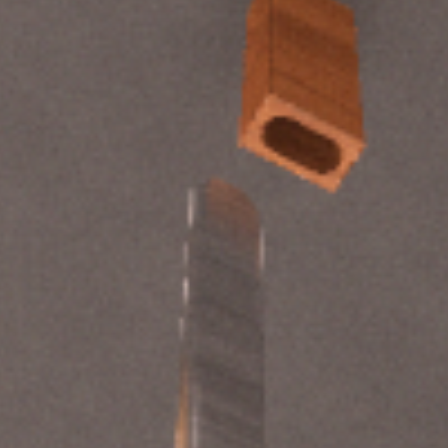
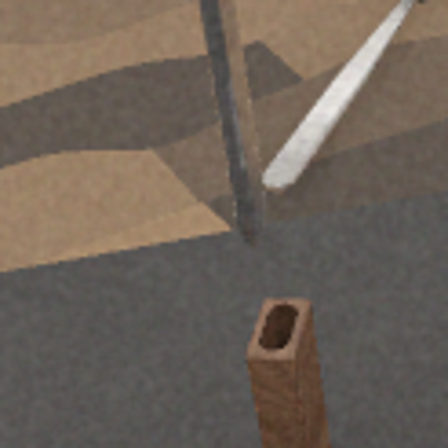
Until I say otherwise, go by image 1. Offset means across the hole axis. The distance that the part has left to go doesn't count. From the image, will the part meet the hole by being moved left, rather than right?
No
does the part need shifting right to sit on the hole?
yes
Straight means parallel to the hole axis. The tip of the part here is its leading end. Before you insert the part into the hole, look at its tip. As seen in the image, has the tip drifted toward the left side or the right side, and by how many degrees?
The left side, 2 degrees
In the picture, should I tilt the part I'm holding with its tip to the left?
No
